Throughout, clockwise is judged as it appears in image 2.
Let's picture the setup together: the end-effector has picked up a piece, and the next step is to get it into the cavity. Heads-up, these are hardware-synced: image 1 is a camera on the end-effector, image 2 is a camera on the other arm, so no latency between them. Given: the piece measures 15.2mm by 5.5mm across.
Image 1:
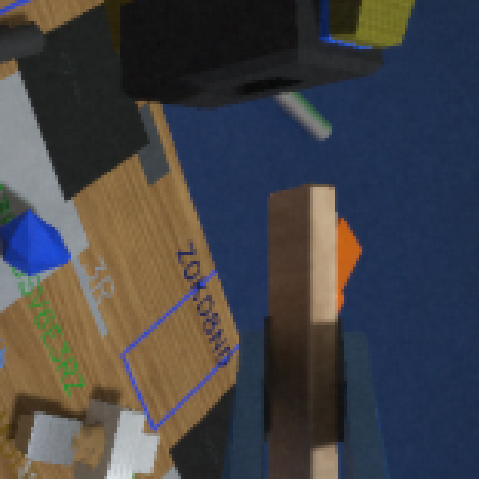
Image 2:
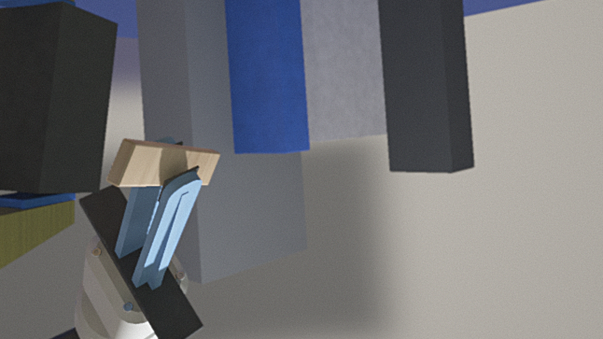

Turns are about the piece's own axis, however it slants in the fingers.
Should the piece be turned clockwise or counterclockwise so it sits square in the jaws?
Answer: clockwise

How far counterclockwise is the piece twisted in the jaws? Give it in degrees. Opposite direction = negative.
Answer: 29
